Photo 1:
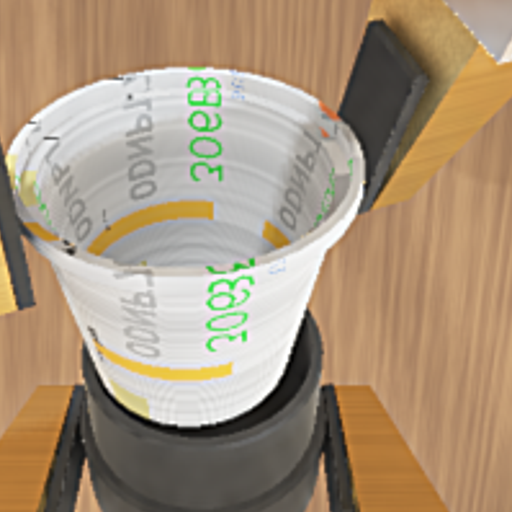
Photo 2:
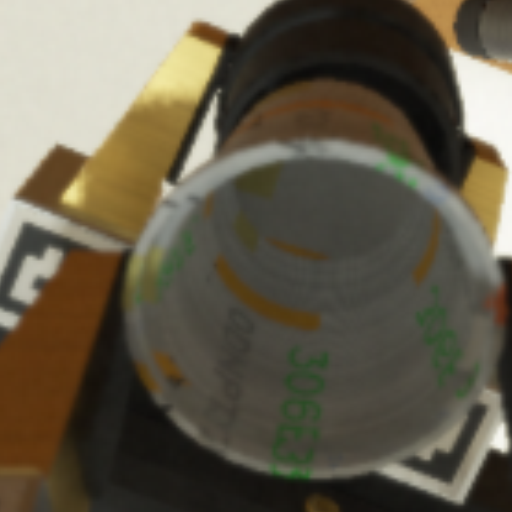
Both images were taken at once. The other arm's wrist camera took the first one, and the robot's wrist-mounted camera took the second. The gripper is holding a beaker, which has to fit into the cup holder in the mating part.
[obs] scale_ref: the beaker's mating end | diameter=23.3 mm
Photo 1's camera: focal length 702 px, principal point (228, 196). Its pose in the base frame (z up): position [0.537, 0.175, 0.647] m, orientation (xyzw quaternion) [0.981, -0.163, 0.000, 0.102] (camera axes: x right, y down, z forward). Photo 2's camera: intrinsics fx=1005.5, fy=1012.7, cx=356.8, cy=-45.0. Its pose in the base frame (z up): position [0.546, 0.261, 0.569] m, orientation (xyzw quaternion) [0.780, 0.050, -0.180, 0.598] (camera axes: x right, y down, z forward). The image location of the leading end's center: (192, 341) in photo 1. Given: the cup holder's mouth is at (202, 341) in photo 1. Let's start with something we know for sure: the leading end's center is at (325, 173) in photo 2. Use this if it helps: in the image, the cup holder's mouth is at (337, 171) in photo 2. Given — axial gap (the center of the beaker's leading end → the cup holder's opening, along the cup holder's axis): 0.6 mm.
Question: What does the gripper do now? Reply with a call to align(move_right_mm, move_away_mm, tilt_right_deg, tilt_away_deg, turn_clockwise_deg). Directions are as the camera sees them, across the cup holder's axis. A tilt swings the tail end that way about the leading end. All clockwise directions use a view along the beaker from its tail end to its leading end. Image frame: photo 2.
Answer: align(1.4, -0.1, 0, 0, 0)
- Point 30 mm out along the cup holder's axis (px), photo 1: (198, 134)
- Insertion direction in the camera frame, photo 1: [-0.01, 0.79, 0.61]
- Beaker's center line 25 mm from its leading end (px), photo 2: (316, 298)
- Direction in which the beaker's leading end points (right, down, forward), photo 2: [0.01, -0.25, 0.97]
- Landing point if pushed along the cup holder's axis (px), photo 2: (325, 171)
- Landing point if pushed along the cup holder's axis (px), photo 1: (192, 345)
